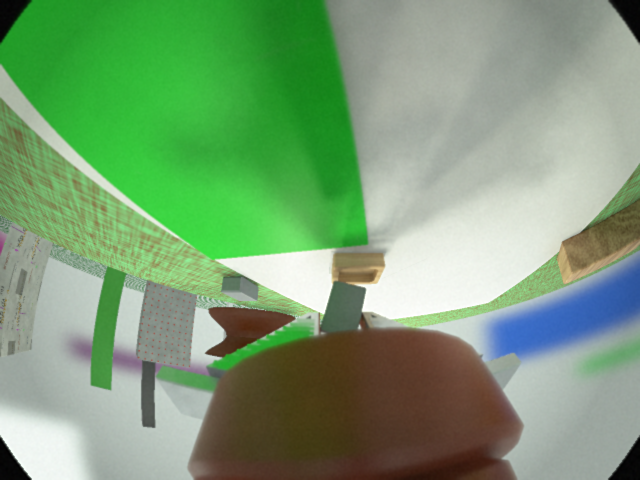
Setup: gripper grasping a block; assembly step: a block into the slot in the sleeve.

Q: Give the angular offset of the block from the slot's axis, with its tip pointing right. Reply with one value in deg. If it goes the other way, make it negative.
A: +16
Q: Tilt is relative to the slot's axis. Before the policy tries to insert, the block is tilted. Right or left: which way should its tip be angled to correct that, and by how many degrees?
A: Left, 16 degrees
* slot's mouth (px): (357, 276)
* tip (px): (349, 287)
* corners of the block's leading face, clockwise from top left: (335, 280), (365, 287), (362, 294), (334, 288)
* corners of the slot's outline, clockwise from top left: (339, 269), (379, 268), (373, 282), (337, 282)
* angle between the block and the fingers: 38°
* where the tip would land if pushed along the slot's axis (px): (348, 277)
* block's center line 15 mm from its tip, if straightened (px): (351, 318)
